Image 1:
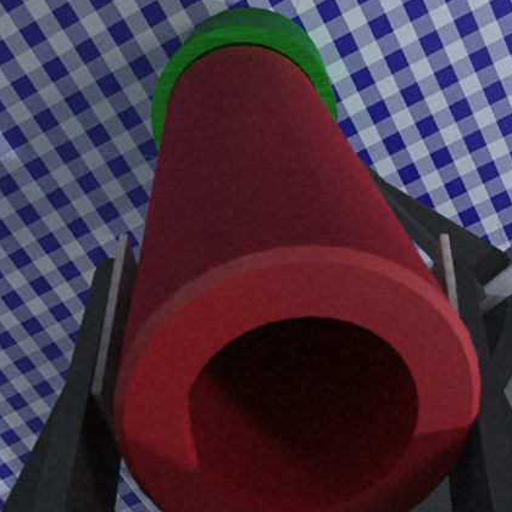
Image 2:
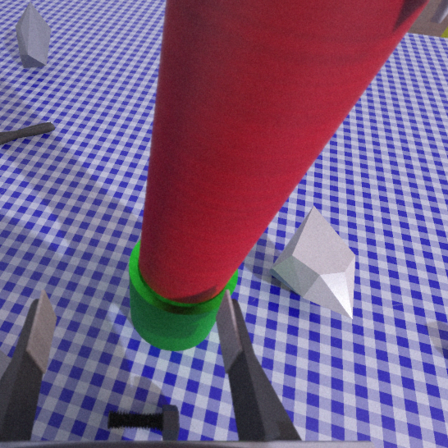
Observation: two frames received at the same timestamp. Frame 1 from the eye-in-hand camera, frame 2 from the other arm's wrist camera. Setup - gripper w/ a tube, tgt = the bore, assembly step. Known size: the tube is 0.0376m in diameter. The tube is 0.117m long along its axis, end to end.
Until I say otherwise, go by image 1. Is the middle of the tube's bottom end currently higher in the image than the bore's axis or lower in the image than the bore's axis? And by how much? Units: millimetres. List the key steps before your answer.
Tip at (244, 125), bore at (244, 122)
Gap along the axis ≈ 3.4 mm
Pushed straight in, it lands at (245, 122)
Its miss has a component of 0.2 px toward the bottom of the picture
Scale that way ≈ 4.03 px/mm
Offset = 0.2 / 4.03 = 0.0 mm
Final answer: 0.0 mm
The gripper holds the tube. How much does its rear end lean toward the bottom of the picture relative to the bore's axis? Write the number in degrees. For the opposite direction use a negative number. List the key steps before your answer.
Tip at (244, 125)
50 mm back along its center line: (258, 196)
If it were straight, that would be at (234, 193)
The difference has a component of 3.1 px toward the bottom of the picture
At about 5.25 px/mm, that's 3.1 / 5.25 = 0.6 mm
Its rear end leans asin(0.6 / 50) = 1° that way, so its tip points toward the top of the picture
Final answer: 1
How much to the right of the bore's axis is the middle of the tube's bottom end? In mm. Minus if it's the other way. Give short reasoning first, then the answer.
Tip at (244, 125), bore at (244, 122)
Gap along the axis ≈ 3.4 mm
Pushed straight in, it lands at (245, 122)
Its miss has a component of 0.6 px right
Scale that way ≈ 4.11 px/mm
Offset = 0.6 / 4.11 = 0.1 mm
Final answer: 0.1
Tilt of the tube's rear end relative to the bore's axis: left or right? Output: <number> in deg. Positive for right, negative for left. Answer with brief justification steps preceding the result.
Tip at (244, 125)
50 mm back along its center line: (258, 196)
If it were straight, that would be at (234, 193)
The difference has a component of 23.8 px right
At about 5.57 px/mm, that's 23.8 / 5.57 = 4.3 mm
Its rear end leans asin(4.3 / 50) = 5° that way, so its tip points left
Final answer: 5
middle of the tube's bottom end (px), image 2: (184, 261)
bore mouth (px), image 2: (183, 265)
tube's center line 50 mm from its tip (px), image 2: (224, 155)
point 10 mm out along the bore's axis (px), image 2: (186, 251)
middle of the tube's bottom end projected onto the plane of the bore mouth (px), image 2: (183, 266)
